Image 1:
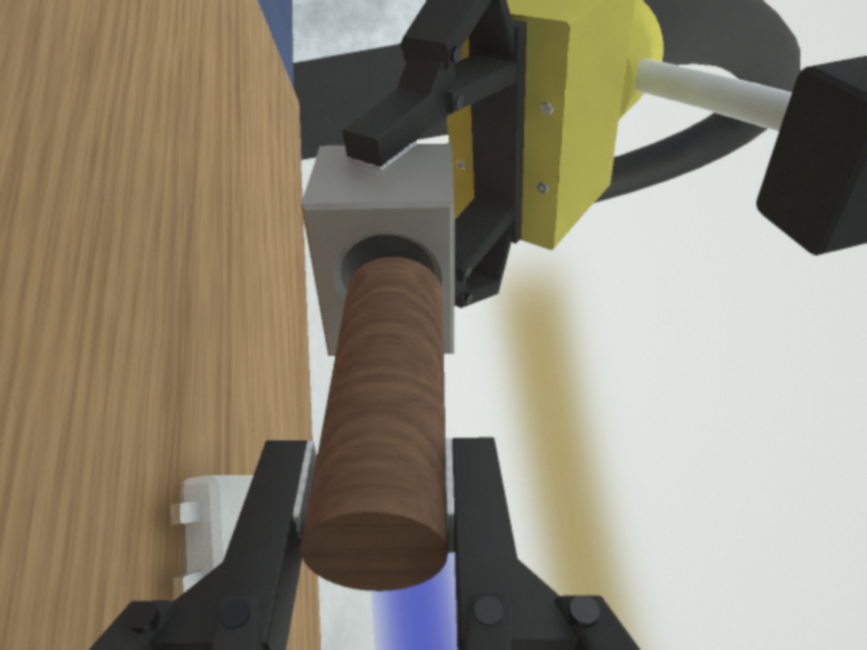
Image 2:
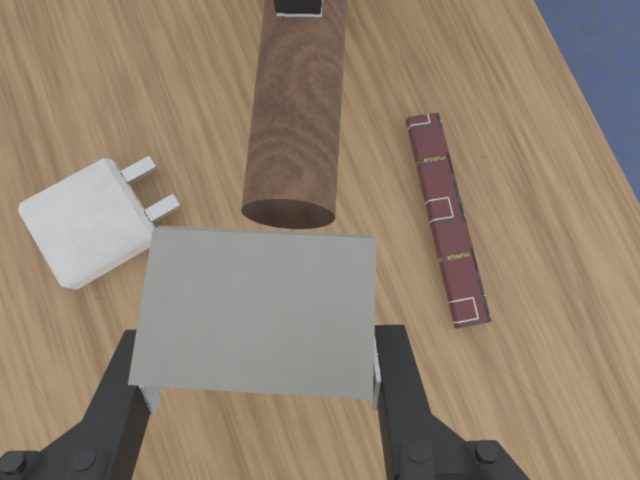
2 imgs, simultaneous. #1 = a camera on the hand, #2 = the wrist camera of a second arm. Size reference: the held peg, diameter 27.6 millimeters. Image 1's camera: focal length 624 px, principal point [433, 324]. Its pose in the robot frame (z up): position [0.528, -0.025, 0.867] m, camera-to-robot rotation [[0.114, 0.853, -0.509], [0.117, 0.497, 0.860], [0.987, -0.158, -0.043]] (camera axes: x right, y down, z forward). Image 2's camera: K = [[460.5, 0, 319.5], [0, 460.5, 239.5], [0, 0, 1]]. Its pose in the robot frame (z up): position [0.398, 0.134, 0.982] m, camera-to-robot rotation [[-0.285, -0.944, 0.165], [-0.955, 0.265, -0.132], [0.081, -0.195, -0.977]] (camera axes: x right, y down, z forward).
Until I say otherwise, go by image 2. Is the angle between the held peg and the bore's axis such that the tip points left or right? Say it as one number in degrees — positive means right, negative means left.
0
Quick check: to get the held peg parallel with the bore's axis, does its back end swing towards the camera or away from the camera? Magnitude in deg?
0°
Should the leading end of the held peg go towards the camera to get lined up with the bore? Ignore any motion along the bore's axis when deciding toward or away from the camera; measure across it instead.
no
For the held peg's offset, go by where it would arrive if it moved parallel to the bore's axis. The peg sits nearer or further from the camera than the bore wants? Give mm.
Nearer, 2.7 mm.
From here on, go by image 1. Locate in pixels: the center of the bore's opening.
[387, 279]
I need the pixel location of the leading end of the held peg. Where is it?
[394, 297]
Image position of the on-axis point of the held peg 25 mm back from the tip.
[390, 356]
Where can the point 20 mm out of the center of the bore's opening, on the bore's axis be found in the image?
[383, 321]
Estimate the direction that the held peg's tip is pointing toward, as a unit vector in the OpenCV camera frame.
[0.00, -0.64, 0.77]
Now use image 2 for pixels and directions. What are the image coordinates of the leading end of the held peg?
[288, 215]
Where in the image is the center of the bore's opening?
[285, 248]
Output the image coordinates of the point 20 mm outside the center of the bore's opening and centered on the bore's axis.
[290, 185]
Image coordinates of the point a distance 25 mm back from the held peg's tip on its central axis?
[294, 138]
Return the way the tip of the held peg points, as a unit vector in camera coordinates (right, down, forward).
[-0.06, 0.96, -0.27]
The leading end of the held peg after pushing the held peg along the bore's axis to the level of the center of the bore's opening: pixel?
[285, 246]
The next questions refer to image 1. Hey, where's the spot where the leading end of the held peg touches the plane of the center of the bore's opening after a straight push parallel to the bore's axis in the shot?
[396, 278]
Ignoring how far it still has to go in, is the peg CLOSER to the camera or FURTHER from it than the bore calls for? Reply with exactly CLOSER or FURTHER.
CLOSER
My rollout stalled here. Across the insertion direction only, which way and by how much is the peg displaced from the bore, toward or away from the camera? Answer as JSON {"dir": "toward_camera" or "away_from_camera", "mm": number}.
{"dir": "toward_camera", "mm": 0.7}
